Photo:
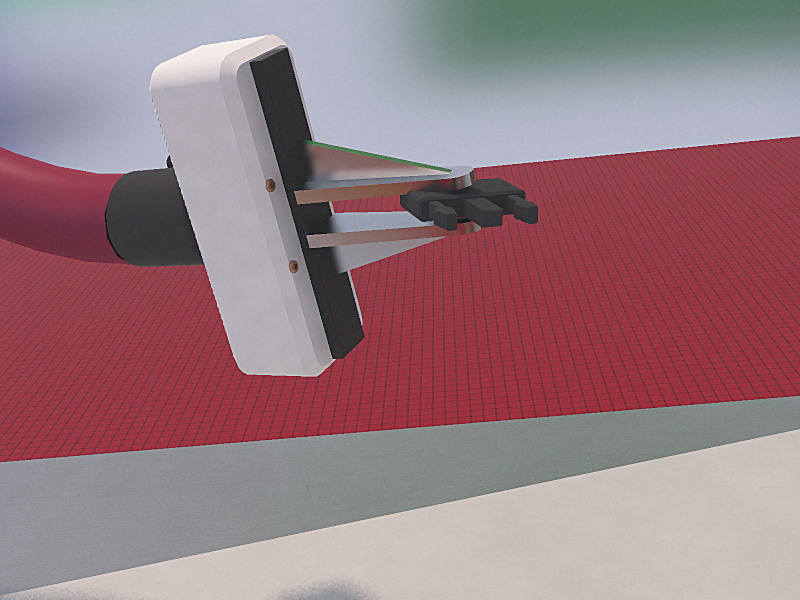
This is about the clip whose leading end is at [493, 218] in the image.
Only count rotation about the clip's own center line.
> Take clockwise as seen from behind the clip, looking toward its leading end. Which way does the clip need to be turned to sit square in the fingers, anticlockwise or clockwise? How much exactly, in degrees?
Clockwise, 13 deg
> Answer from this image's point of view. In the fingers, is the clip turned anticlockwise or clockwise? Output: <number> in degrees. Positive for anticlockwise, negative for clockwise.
-13
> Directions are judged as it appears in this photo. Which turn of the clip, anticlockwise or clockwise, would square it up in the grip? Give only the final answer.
Anticlockwise
